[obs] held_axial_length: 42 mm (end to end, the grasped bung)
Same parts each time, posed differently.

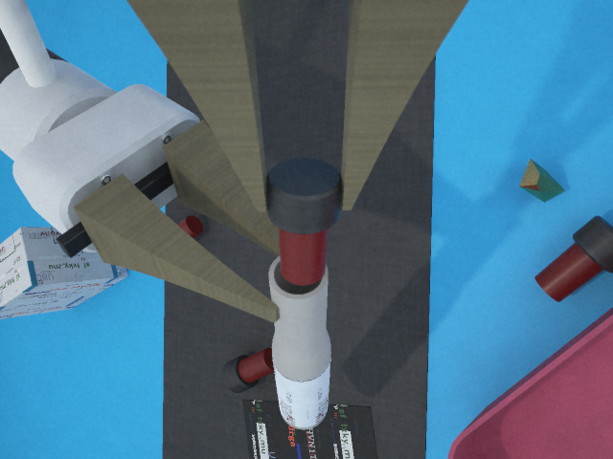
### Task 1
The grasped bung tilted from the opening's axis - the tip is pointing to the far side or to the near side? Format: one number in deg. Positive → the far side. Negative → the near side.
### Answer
-12

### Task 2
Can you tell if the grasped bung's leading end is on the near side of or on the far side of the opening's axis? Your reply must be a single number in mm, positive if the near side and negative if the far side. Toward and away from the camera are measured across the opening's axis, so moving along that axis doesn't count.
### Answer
0

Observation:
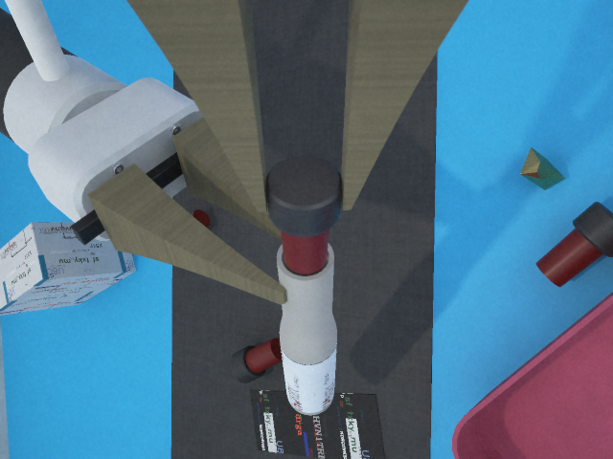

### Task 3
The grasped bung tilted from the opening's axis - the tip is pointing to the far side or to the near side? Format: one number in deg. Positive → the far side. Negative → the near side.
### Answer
0

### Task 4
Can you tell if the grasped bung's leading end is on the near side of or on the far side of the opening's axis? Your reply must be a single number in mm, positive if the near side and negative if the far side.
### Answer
2
